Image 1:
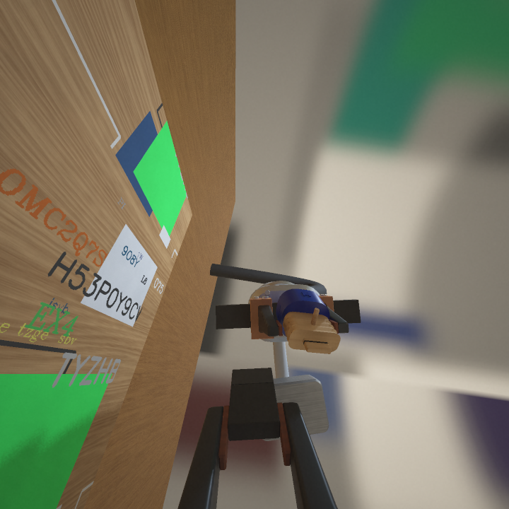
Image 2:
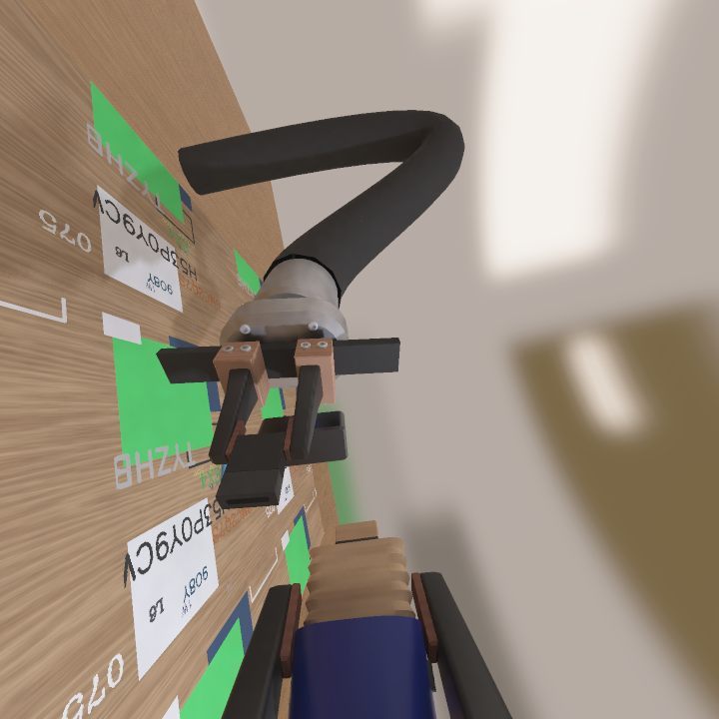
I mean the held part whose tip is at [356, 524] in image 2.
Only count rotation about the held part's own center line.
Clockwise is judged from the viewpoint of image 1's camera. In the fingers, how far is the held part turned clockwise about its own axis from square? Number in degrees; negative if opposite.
10.5
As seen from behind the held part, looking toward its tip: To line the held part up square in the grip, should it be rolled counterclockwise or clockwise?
clockwise
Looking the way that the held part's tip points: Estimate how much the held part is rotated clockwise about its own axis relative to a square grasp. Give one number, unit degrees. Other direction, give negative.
-10.5
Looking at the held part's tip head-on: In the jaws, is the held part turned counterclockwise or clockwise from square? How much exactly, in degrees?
clockwise, 10.5°
